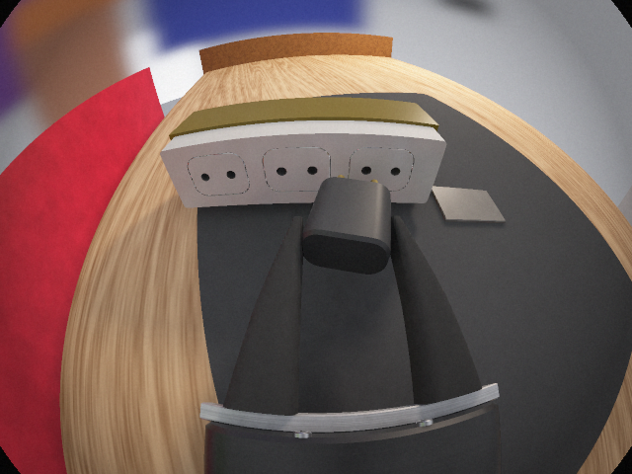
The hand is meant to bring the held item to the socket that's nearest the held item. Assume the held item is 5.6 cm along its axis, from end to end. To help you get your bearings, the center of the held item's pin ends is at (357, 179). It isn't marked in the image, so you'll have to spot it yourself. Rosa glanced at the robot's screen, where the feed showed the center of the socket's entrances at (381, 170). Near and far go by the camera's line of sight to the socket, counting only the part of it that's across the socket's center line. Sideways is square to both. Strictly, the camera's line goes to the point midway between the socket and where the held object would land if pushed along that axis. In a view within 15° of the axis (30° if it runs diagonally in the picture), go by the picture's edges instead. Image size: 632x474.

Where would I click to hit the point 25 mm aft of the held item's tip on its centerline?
(353, 207)
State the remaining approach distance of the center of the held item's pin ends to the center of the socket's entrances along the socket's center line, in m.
0.0136 m
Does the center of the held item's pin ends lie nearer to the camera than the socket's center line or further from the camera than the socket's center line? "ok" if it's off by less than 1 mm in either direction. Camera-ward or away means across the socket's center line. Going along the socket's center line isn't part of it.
nearer
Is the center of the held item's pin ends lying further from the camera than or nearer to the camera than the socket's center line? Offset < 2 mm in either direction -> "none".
nearer
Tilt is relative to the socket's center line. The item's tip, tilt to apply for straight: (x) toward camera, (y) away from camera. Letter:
x
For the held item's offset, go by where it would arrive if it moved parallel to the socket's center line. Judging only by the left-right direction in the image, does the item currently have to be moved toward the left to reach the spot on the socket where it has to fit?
No
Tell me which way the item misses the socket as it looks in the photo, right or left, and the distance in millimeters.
Left, 15.0 millimeters
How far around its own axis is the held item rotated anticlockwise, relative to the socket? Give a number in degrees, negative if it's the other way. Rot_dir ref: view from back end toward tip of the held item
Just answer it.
0
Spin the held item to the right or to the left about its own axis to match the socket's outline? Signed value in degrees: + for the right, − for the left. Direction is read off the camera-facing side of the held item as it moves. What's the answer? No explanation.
0
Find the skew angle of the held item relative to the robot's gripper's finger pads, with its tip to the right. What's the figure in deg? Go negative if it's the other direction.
13
